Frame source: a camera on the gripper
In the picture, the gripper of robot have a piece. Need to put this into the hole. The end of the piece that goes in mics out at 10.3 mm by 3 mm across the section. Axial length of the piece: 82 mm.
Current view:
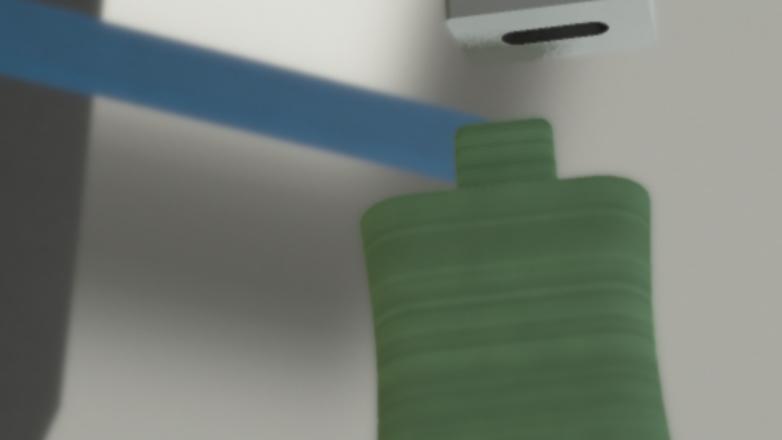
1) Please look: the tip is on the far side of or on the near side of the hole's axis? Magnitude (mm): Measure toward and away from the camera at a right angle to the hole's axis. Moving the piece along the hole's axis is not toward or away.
11 mm to the far side
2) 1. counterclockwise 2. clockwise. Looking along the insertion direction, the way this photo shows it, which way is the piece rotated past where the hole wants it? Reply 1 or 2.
2
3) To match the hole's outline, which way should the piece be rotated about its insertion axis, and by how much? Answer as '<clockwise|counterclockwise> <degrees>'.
counterclockwise 8
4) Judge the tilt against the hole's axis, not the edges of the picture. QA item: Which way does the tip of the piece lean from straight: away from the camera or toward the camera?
The tip leans 16° away from the camera.
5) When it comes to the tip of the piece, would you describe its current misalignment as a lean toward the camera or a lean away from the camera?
Away
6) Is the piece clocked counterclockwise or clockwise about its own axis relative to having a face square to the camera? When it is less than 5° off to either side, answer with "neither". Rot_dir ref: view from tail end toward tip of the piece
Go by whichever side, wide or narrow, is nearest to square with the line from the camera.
neither
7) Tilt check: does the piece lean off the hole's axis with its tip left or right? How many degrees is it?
1° left
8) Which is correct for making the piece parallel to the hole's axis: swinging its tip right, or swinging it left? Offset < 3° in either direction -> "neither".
neither
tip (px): x=503, y=128
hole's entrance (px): x=554, y=33
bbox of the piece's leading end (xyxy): [456, 117, 549, 139]
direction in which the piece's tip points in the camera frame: [-0.11, -0.85, 0.51]
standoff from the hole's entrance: 5 mm
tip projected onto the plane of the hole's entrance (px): x=500, y=81
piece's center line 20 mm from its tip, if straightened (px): x=513, y=316
